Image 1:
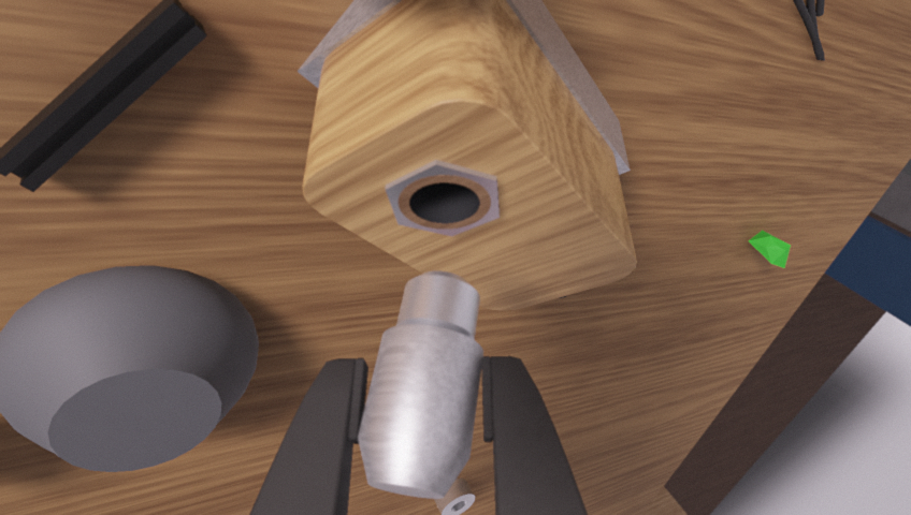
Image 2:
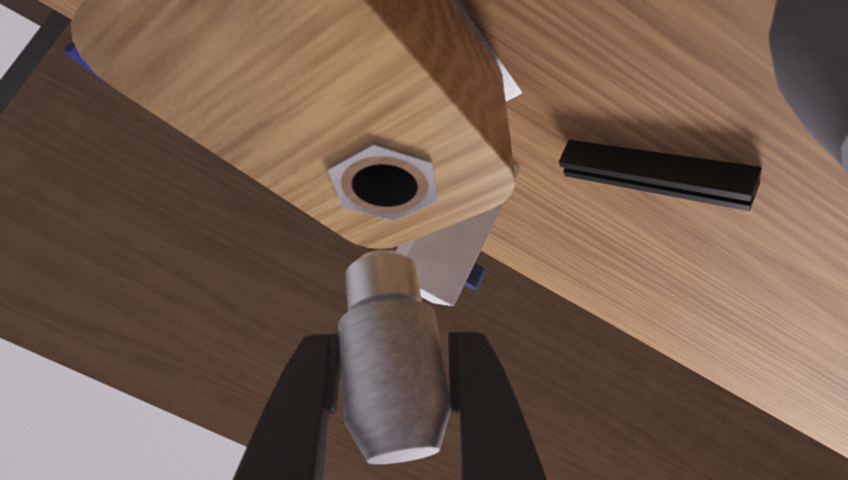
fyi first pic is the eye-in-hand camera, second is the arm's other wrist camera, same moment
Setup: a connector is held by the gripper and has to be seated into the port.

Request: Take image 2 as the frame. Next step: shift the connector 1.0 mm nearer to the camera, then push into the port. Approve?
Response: No. Swing the connector's tail end 10° to the left, pivoting on its tip. Then make that move, and slide it straight in.
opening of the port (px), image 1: [444, 204]
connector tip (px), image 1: [444, 284]
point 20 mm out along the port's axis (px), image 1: [444, 280]
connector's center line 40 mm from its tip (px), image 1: [406, 487]
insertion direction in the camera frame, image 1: [-0.01, -0.87, 0.49]
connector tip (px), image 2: [380, 262]
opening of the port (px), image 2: [384, 186]
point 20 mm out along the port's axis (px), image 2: [379, 255]
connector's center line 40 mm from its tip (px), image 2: [403, 453]
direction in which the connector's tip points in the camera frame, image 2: [-0.15, -0.84, 0.52]
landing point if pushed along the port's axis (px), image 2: [385, 189]
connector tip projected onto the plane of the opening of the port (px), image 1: [444, 201]
